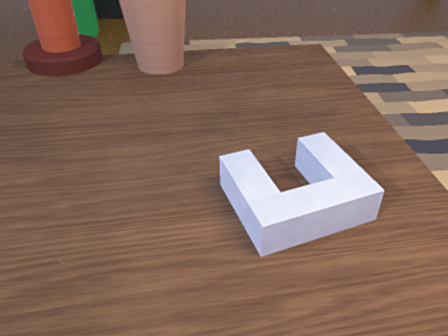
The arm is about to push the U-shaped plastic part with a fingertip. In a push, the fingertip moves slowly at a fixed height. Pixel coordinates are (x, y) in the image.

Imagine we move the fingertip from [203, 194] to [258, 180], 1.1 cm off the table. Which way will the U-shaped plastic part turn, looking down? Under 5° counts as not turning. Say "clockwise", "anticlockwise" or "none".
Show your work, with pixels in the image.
In the image, it goes mostly right.
The center of mass is at [299, 192].
The push's line passes above the center of mass.
Pushing right, above the center of mass, turns it clockwise.
Answer: clockwise
